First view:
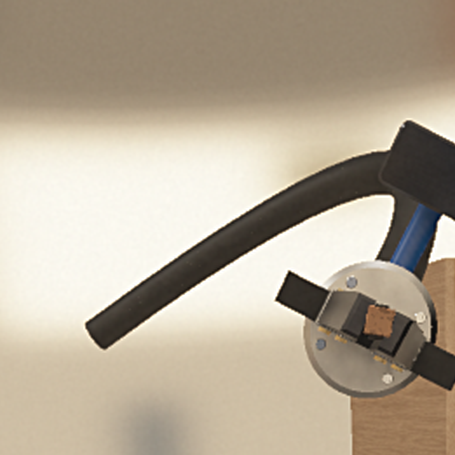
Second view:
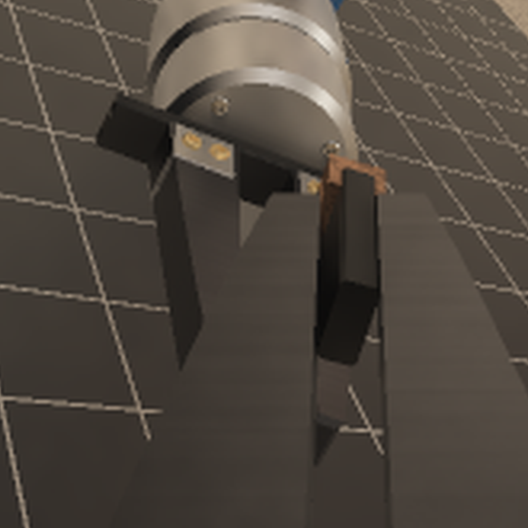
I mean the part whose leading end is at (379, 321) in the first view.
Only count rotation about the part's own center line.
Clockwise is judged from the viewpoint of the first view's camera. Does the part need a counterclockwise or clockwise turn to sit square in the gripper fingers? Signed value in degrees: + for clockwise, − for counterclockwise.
17

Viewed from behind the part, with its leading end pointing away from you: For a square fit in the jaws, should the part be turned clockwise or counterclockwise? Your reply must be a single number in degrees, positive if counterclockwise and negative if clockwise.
17
